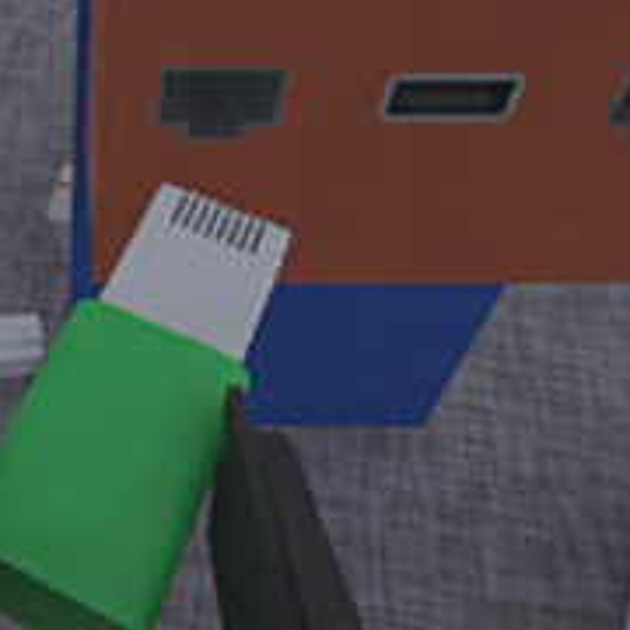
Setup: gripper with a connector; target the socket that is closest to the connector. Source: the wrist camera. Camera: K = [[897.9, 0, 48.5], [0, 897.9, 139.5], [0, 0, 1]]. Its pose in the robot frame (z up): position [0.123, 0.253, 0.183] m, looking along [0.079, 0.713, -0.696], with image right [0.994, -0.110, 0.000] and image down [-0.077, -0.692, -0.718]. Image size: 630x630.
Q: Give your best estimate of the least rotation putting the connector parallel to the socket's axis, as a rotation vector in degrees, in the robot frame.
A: [-2, 0, 27]
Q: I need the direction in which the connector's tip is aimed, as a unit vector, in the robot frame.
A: [0.55, 0.84, 0.03]
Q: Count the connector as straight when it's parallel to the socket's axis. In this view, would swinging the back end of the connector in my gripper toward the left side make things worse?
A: Yes
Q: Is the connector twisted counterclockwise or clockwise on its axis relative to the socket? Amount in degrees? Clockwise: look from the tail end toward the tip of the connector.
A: clockwise, 2.0 degrees
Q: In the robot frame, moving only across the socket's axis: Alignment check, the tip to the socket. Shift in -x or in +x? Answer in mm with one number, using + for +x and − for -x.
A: +2
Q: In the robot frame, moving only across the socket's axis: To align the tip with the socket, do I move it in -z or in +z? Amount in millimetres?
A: 0 mm
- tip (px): (220, 229)
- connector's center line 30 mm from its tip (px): (75, 537)
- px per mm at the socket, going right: 9.9
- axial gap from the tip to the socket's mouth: 18 mm
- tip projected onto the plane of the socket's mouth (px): (197, 97)
